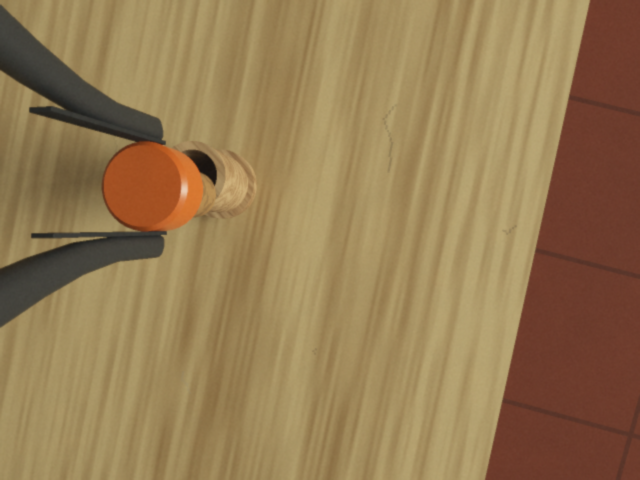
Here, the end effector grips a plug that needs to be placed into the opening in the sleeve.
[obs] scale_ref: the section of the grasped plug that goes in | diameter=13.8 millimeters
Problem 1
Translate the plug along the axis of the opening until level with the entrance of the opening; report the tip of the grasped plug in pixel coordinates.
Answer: (199, 195)
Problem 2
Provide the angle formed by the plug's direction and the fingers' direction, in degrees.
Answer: 5.3°
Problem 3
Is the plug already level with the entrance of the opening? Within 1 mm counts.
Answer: no
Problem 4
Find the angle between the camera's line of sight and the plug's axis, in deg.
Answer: 19.3°
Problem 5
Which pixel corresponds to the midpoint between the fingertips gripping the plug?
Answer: (157, 188)
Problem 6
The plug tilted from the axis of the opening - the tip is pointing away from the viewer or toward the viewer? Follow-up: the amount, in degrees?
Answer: toward, 3.0°
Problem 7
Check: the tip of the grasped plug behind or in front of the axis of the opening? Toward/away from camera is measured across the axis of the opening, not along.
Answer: in front
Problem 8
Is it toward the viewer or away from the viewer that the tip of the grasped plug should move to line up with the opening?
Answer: away
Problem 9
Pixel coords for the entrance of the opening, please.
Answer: (191, 175)
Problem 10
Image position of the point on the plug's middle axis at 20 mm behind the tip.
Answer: (165, 189)
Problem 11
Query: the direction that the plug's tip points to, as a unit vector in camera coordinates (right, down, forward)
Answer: [0.12, -0.02, 0.99]
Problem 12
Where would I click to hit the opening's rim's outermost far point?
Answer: (167, 168)
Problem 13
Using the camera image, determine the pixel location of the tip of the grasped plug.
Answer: (193, 194)
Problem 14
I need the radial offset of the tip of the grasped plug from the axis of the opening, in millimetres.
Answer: 6.1 mm
